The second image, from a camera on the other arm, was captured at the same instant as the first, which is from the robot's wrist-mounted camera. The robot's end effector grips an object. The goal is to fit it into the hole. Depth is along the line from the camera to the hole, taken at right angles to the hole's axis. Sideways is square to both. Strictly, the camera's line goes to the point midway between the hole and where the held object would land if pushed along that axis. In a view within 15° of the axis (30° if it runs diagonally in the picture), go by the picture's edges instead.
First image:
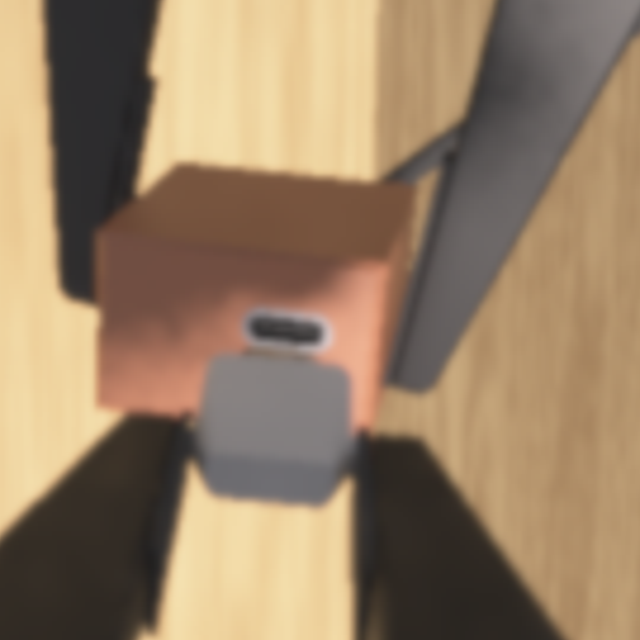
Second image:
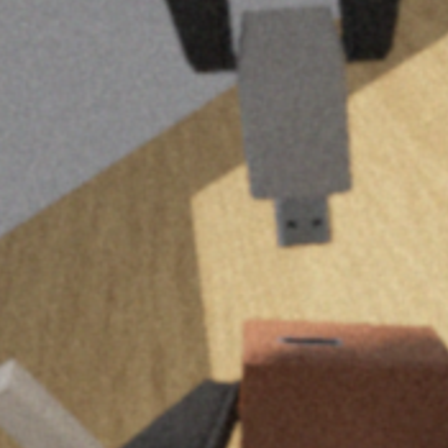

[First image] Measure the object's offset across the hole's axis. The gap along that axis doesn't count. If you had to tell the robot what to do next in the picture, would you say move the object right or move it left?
I'd say move it left.
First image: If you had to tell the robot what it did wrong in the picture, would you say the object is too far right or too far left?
I'd say it's too far right.
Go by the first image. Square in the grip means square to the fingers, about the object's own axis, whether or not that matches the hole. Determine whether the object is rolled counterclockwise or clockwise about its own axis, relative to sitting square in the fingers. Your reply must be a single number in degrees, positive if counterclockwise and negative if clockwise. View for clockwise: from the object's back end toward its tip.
0
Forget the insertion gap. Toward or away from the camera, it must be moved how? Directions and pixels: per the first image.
Away from the camera
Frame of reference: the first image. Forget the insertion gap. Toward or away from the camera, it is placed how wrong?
Too much toward the camera
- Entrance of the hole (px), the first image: (286, 331)
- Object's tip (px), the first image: (280, 358)
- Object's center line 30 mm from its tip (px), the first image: (269, 478)
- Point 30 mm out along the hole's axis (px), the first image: (234, 425)
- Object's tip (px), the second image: (305, 245)
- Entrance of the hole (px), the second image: (310, 341)
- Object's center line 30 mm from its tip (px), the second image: (286, 15)
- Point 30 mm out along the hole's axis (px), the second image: (323, 134)
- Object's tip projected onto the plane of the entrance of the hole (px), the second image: (300, 344)
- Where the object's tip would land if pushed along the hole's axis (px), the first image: (303, 316)
